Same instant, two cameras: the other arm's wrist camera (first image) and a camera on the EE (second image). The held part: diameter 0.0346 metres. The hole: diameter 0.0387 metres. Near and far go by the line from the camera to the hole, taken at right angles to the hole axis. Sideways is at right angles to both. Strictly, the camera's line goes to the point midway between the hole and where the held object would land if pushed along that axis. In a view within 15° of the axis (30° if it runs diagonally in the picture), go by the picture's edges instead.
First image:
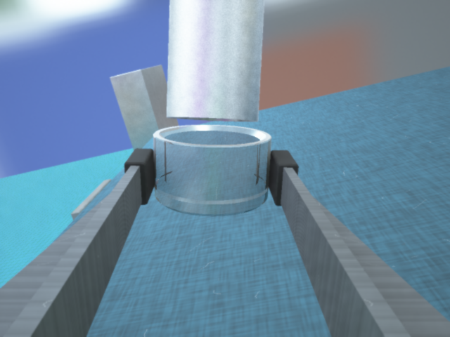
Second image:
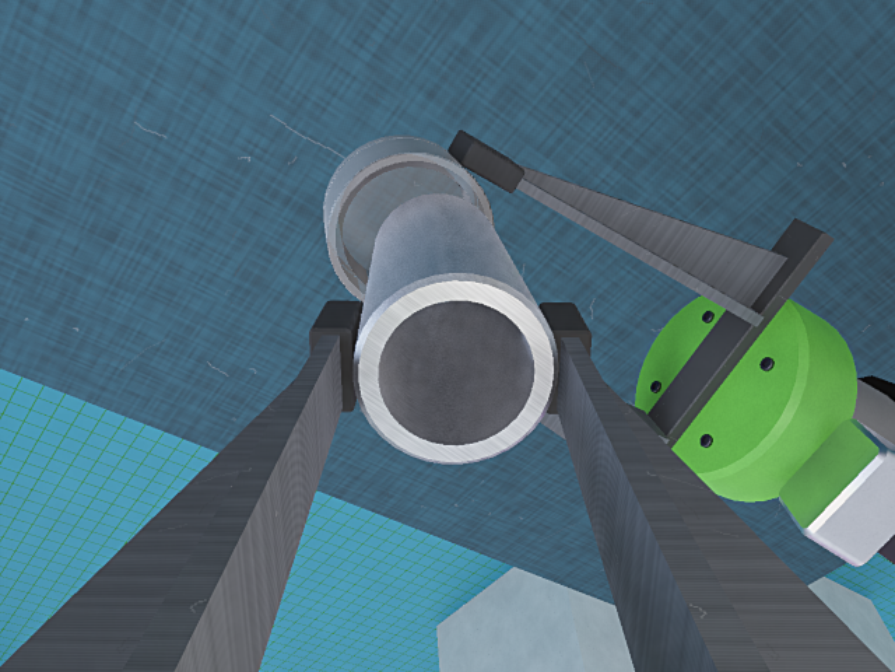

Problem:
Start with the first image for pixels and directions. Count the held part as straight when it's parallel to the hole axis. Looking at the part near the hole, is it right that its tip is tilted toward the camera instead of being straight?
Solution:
Yes

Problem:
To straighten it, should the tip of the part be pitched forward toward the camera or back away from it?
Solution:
The tip should be pitched back away from the camera.

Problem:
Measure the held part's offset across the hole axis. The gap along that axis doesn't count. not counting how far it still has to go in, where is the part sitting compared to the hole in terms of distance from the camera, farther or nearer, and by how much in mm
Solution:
nearer, 6.7 mm
